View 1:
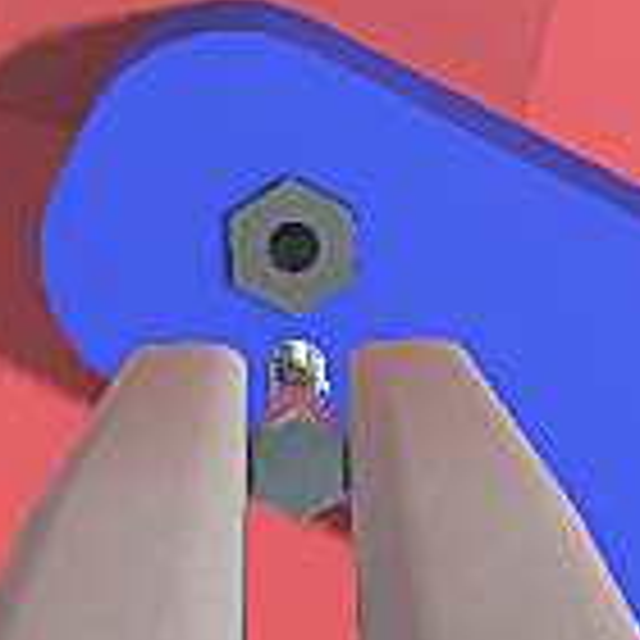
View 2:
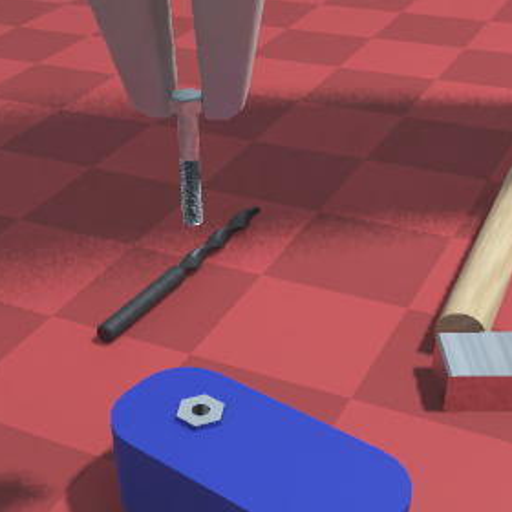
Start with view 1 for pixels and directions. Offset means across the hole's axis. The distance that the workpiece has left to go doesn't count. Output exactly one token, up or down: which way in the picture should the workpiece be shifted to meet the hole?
down
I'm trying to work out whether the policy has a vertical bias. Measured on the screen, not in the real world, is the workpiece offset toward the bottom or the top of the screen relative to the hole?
Top
